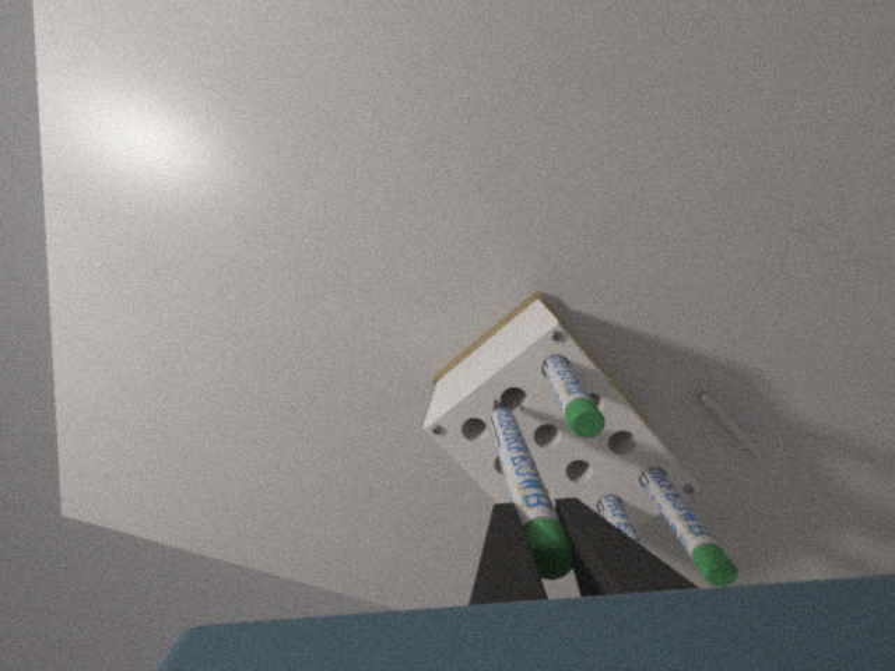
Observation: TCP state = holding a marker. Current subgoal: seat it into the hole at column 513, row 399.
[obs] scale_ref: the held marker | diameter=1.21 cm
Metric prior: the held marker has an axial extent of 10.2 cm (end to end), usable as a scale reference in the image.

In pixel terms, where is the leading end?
(495, 400)

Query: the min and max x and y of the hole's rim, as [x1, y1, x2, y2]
[500, 387, 527, 412]

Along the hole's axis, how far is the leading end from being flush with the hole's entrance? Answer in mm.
2.1 mm

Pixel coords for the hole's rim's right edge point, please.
(527, 398)

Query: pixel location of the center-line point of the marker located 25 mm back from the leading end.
(503, 422)

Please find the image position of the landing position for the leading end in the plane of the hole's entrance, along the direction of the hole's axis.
(495, 398)

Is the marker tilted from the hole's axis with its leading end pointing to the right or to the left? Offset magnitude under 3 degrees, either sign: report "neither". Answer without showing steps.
Left

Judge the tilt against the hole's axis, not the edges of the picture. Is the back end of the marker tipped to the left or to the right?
right

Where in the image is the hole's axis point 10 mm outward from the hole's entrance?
(515, 408)

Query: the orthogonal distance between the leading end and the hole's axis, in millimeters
9.7
